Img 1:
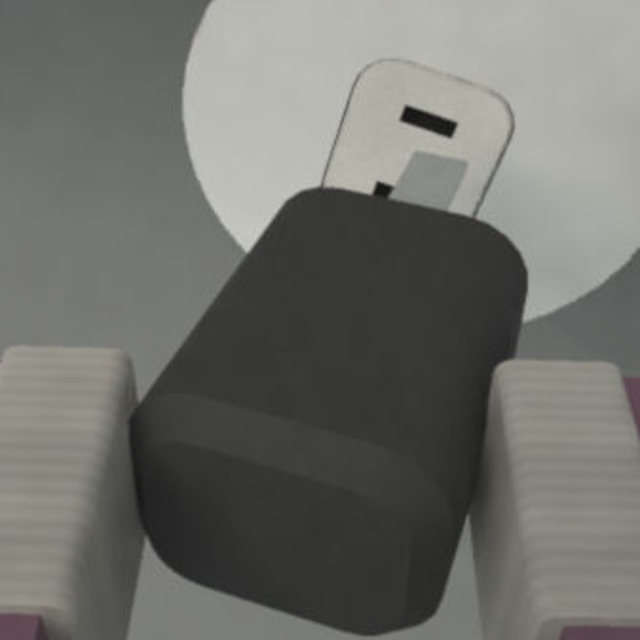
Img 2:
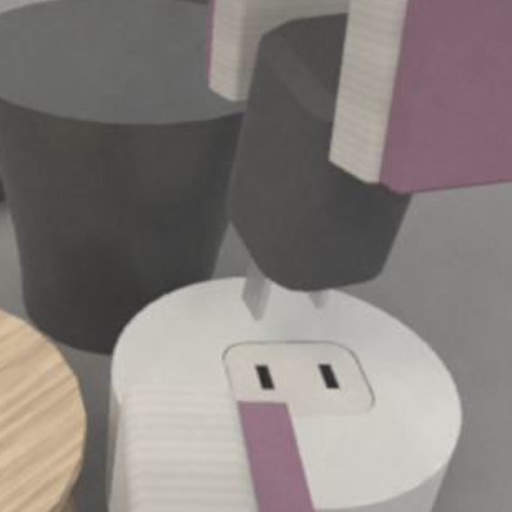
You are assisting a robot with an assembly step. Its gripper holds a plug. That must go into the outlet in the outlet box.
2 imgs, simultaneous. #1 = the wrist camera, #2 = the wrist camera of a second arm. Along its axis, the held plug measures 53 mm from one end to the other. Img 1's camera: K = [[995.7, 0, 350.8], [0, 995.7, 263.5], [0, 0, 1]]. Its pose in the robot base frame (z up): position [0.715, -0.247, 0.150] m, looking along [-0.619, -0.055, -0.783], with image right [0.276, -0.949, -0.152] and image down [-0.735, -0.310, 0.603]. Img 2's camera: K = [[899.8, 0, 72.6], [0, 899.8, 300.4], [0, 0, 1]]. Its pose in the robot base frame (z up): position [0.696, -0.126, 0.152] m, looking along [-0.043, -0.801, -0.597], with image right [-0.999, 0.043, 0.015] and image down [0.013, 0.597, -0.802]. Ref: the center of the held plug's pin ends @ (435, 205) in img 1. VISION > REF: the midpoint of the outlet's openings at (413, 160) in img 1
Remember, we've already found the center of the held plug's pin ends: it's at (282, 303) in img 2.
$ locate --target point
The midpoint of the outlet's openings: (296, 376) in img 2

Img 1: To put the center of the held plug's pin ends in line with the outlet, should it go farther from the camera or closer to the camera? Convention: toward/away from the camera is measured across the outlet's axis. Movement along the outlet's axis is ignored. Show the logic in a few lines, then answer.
Img 1: leading end at (435, 205), outlet at (413, 160)
Img 2: leading end at (282, 303), outlet at (296, 376)
Let g be the gap along the axis, d the offset away from img 1's camera, and s the offset to the right in img 1
s ≈ 3.8 mm
In img 1 it looks 4.8 mm out along the axis: 0.53 g + 0.85 d - 0.02 s = 4.8
In img 2 it looks 12.8 mm out along the axis: 0.77 g + 0.34 d + 0.54 s = 12.8
Solving: g = 15.8 mm, d = -4.1 mm
So: farther
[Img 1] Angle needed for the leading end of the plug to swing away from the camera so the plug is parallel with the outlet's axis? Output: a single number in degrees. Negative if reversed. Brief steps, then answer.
If it were straight, the plug would be seen about 34° from end-on
It's seen about 34° from end-on
Its back end leans 34 - 34 = 0°
So: 0
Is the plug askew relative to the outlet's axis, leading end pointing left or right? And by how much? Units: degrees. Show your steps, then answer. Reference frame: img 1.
Leading end at (435, 205)
50 mm back along its center line: (286, 512)
If it were straight, that would be at (383, 545)
The difference has a component of 102.1 px left
At about 12.19 px/mm, that's 102.1 / 12.19 = 8.4 mm
Its back end leans asin(8.4 / 50) = 10° that way, so its leading end points right
So: 10° right
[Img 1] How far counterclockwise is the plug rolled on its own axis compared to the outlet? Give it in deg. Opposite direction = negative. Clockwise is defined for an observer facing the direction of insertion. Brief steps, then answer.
Across its leading end, its midline runs from (410, 199) to (461, 210)
Matched to the outlet, that would run from (412, 194) to (459, 215)
So it's rolled about 14° counterclockwise
So: 14
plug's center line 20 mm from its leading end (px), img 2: (305, 224)
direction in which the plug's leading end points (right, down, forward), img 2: [-0.03, 0.69, 0.72]
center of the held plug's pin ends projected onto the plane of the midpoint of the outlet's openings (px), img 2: (270, 367)
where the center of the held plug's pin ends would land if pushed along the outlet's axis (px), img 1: (445, 139)
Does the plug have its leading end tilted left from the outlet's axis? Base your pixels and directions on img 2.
yes
